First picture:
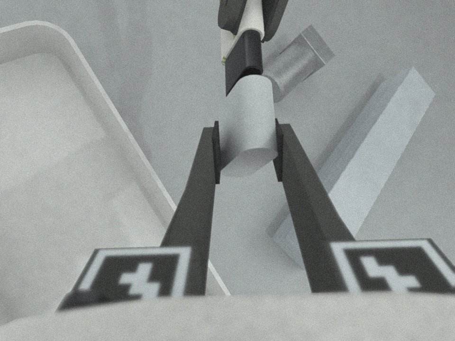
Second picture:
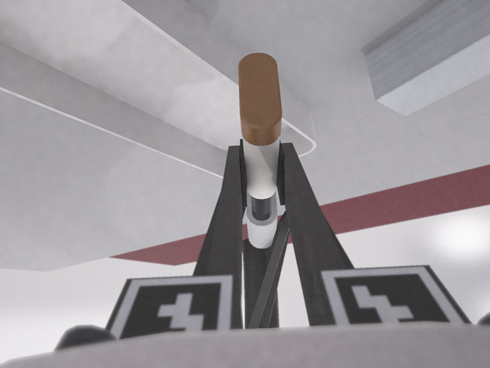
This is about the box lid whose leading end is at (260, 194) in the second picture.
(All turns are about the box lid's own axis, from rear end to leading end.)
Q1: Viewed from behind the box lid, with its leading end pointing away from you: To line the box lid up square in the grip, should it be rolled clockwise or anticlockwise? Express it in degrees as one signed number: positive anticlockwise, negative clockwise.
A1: 25
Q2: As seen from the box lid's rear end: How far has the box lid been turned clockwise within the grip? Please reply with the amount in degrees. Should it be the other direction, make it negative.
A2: 25
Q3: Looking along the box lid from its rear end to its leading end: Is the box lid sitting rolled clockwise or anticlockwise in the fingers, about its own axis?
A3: Clockwise
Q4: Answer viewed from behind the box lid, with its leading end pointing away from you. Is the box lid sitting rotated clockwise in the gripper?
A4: Yes
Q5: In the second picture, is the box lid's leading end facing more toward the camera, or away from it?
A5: Toward
